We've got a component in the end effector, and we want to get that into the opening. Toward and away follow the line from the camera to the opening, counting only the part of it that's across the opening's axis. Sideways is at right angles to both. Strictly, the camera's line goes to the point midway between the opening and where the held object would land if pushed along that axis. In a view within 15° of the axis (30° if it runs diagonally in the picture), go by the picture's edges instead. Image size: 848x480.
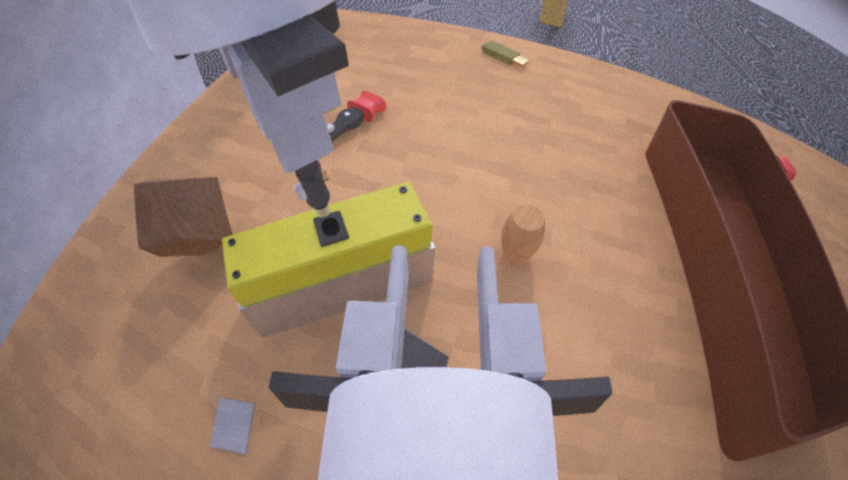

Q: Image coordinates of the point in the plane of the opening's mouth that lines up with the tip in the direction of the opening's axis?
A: [329, 234]
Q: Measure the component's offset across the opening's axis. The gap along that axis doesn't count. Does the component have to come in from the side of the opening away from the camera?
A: No
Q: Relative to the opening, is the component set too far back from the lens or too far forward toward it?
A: Too far forward toward the lens, 4.4 mm.
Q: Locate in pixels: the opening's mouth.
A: [330, 226]
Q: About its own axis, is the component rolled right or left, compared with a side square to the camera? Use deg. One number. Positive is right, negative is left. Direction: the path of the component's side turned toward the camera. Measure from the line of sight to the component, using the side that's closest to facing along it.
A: -2
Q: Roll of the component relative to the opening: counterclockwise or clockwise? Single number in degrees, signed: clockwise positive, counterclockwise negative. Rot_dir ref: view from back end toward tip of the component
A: -1
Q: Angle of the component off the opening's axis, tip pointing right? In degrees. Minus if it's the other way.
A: 3
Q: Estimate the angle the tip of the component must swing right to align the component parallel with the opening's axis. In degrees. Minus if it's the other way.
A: -3
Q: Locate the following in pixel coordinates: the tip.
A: [322, 208]
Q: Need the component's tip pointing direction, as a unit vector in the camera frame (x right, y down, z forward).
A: [0.05, 0.59, 0.81]
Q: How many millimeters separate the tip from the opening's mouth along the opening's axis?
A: 19.0 mm
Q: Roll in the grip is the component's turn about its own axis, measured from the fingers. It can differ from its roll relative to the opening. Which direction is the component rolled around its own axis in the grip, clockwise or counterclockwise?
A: Clockwise
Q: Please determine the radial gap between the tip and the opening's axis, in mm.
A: 4.6 mm
